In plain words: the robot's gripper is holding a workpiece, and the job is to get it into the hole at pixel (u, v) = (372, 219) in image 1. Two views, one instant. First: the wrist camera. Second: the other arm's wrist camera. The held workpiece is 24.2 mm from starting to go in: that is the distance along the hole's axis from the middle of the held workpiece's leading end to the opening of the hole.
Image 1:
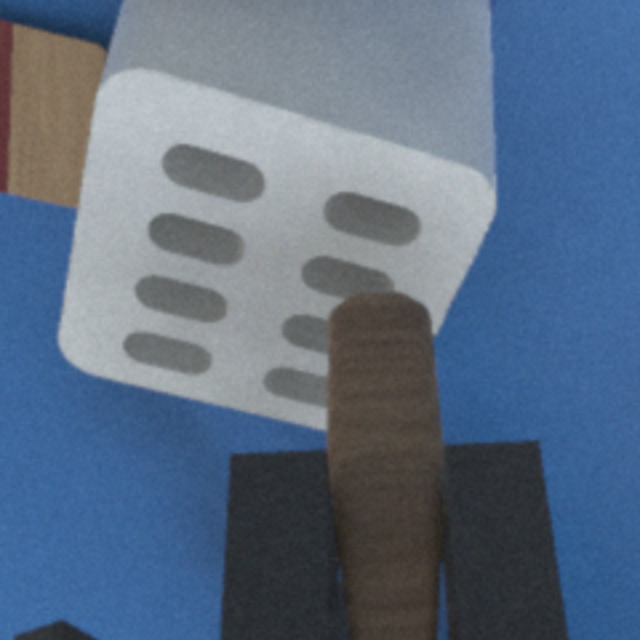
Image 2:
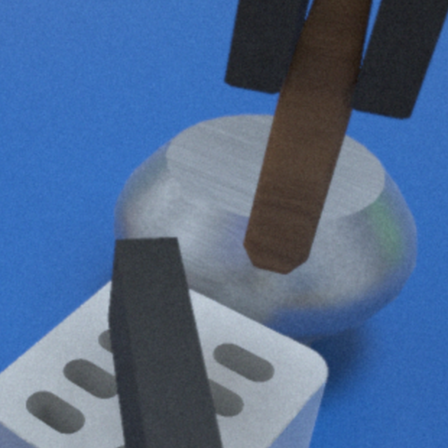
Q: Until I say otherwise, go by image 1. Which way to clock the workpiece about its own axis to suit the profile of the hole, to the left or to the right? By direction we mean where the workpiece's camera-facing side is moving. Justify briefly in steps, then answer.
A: Across its leading end, its midline runs from (348, 305) to (409, 302)
Matched to the hole, that would run from (349, 296) to (407, 311)
So it's rolled about 20° to the left
Final answer: right
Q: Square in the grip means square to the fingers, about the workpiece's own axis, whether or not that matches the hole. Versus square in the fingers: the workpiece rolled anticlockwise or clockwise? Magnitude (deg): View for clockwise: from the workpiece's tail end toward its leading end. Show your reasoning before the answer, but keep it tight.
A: Across its leading end, its midline runs from (348, 305) to (409, 302)
Square in the fingers, that would run from (348, 305) to (409, 302)
So it's rolled about 0°
Final answer: 0°
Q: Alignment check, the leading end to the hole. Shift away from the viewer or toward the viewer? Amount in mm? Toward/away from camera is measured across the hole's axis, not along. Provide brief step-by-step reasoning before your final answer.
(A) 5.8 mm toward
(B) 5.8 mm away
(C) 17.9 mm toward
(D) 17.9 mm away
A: Image 1: leading end at (378, 303), hole at (372, 219)
Image 2: leading end at (270, 267), hole at (243, 362)
Let g be the gap along the axis, d the offset away from image 1's camera, and s the offset to the right in image 1
s ≈ 1.5 mm
In image 1 it looks 10.7 mm out along the axis: 0.63 g + 0.78 d = 10.7
In image 2 it looks 20.6 mm out along the axis: 0.69 g - 0.71 d - 0.14 s = 20.6
Solving: g = 24.2 mm, d = -5.8 mm
Final answer: B
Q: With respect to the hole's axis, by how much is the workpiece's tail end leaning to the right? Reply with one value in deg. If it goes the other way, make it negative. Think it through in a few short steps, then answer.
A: Leading end at (378, 303)
50 mm back along its center line: (390, 569)
If it were straight, that would be at (363, 621)
The difference has a component of 24.0 px to the right
At about 9.43 px/mm, that's 24.0 / 9.43 = 2.5 mm
Its tail end leans asin(2.5 / 50) = 3° that way, so its leading end points to the left
Final answer: 3
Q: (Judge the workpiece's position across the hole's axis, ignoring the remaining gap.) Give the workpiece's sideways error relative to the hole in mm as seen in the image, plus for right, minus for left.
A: +1.5 mm
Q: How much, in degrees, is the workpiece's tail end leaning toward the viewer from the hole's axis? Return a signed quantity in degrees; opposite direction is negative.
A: 10
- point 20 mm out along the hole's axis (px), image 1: (367, 314)
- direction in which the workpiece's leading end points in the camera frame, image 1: [-0.05, -0.70, 0.72]
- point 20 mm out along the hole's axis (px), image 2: (253, 297)
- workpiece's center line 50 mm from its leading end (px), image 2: (336, 24)
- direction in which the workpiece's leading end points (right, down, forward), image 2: [-0.06, 0.80, 0.59]
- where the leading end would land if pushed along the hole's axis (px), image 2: (257, 346)
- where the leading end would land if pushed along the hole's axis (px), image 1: (384, 187)
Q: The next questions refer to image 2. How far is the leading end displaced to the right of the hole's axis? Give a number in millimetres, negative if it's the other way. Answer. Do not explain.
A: 2.5
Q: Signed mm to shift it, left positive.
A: 2.5 mm
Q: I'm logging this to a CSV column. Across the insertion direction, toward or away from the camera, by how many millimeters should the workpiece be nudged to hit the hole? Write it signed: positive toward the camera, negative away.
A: 5.5
